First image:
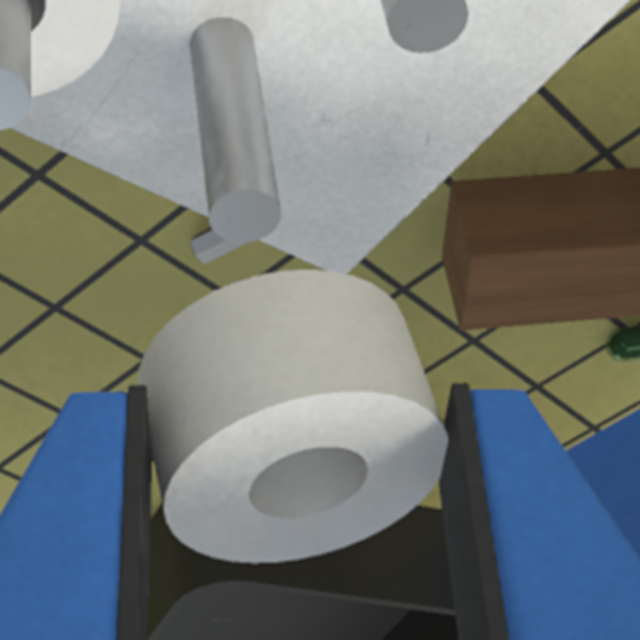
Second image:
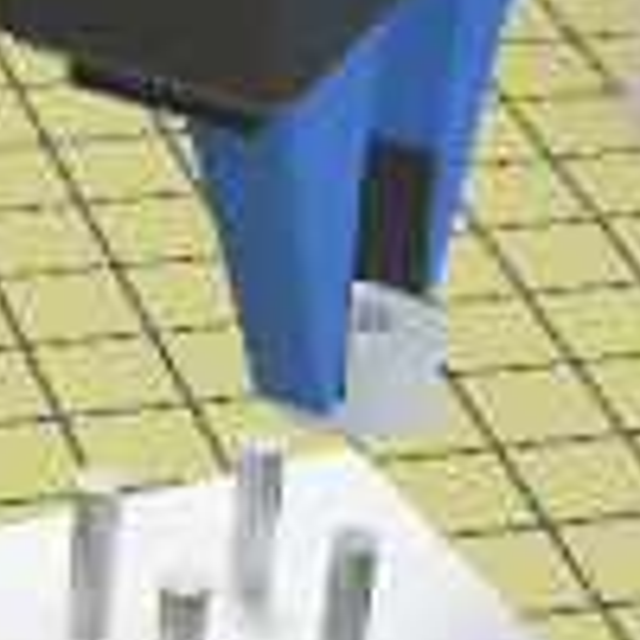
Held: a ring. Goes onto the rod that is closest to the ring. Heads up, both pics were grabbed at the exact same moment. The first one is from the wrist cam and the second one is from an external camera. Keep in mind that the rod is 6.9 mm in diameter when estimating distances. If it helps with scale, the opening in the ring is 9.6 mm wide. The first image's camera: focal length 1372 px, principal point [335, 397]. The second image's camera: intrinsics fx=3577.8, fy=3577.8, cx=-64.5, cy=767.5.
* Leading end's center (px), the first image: [273, 362]
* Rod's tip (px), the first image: [245, 216]
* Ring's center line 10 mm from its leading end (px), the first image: [301, 458]
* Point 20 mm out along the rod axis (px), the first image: [267, 378]
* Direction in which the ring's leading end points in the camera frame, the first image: [-0.25, -0.78, 0.57]
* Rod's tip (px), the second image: [355, 539]
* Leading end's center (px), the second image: [346, 399]
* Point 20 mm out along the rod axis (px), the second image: [370, 418]
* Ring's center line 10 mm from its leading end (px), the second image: [359, 333]
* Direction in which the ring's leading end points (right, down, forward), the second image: [-0.11, 0.83, 0.54]
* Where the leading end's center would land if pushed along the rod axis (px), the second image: [330, 529]
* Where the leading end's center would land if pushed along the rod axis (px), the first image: [248, 185]

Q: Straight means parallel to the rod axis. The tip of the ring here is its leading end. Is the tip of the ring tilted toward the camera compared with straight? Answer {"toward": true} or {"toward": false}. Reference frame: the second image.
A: {"toward": true}

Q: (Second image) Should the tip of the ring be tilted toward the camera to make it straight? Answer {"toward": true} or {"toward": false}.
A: {"toward": false}

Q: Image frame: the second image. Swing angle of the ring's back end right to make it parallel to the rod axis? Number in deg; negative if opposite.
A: -4

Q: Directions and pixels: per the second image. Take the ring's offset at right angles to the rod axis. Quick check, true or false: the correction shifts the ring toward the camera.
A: True

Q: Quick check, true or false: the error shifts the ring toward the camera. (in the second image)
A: False

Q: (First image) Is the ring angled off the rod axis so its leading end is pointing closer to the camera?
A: Yes

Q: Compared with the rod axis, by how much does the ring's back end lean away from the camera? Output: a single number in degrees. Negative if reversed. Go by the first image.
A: 2

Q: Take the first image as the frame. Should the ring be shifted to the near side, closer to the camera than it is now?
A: No

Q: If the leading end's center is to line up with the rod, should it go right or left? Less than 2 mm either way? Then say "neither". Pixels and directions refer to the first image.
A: neither

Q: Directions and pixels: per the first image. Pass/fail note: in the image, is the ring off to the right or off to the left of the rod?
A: Off to the right
